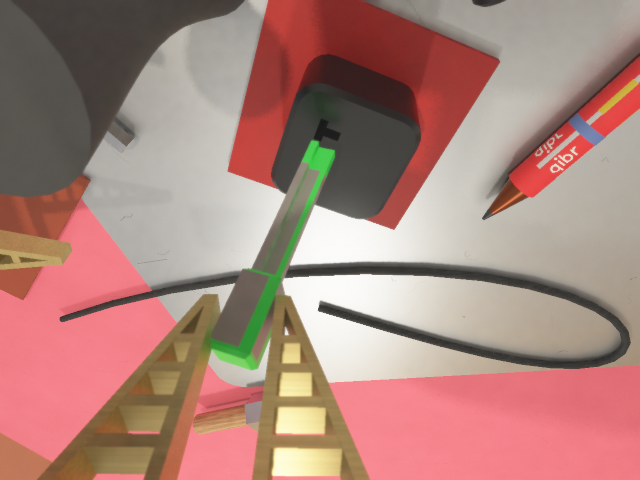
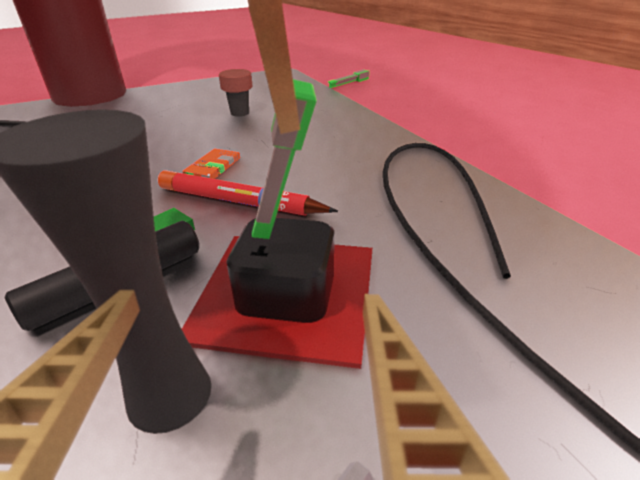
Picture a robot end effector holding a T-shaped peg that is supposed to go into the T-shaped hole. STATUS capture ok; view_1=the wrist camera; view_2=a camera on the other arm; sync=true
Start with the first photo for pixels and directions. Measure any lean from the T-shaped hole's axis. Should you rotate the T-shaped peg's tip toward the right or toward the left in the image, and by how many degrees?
Toward the left, 9°
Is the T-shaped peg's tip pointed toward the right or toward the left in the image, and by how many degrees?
Toward the right, 9°
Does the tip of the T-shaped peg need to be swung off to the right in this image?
No.
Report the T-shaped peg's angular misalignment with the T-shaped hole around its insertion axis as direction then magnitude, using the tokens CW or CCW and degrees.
CCW 18
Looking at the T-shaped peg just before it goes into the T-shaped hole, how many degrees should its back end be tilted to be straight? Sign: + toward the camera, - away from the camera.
+18°
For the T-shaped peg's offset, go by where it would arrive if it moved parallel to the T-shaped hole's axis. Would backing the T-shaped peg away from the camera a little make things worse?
Yes
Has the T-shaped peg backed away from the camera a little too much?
Yes
